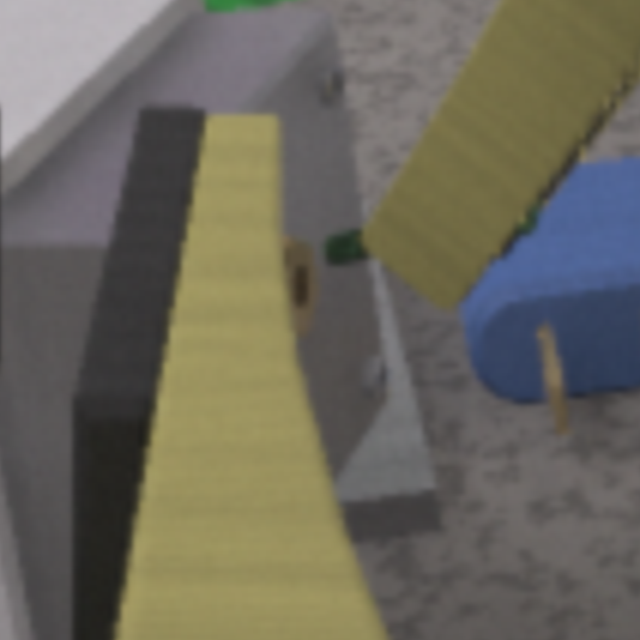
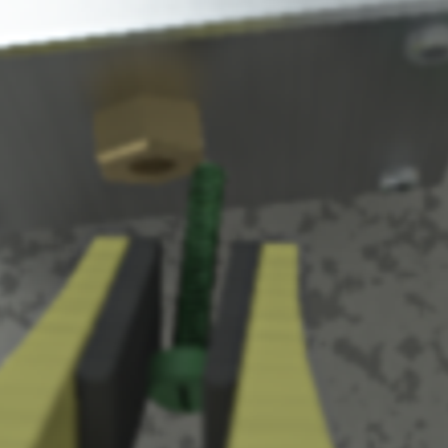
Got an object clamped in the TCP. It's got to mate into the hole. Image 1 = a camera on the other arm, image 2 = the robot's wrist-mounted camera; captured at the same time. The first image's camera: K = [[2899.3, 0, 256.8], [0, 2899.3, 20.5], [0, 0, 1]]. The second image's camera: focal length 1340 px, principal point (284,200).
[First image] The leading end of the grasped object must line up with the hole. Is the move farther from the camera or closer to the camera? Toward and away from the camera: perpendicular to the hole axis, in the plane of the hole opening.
closer
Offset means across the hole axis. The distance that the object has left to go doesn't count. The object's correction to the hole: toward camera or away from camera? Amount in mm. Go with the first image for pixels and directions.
Toward camera, 3.5 mm.
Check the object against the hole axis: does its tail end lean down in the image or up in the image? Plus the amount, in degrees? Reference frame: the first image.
Can't tell exactly from this view: probably between 17 deg up and 12 deg down. A closer look or another angle would help.
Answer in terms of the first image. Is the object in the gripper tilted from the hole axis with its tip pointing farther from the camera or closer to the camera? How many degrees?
Unclear from this view: somewhere between 4 deg farther and 32 deg farther. I'd look again from closer, or from another side.
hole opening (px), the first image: (300,287)
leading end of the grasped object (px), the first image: (332,251)
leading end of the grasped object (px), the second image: (208,172)
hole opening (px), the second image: (152,166)
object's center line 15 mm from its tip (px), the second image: (191,327)
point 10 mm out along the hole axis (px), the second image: (163,280)
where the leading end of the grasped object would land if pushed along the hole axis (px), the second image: (206,154)
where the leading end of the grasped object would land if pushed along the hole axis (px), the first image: (315,251)
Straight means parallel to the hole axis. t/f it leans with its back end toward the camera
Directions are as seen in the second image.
true
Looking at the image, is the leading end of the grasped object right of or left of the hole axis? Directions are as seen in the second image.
right
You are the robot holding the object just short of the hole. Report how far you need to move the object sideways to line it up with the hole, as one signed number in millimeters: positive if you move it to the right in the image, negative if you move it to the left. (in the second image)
-4.6 mm
